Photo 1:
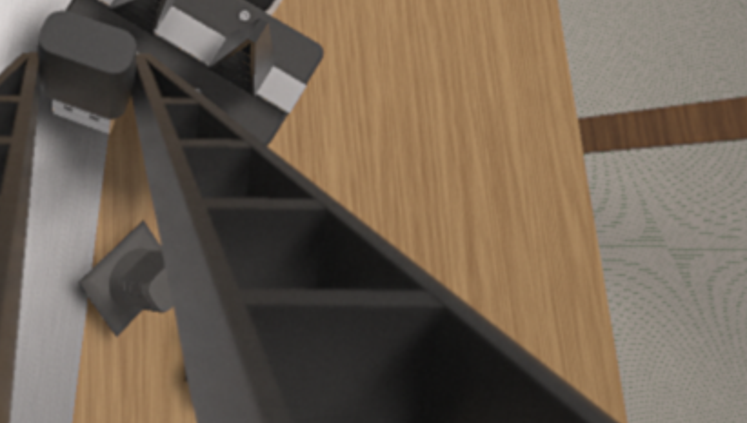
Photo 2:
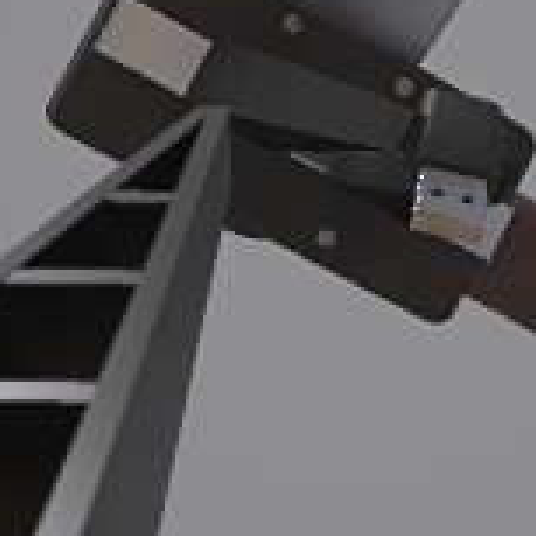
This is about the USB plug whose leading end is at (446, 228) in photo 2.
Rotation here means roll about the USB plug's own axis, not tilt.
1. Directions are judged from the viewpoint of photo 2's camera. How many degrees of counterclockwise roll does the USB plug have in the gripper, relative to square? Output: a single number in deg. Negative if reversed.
21.2
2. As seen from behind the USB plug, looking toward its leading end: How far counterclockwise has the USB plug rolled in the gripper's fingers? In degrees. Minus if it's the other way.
-21.2
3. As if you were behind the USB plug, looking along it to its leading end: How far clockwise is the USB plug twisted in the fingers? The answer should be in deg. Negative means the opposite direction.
21.2
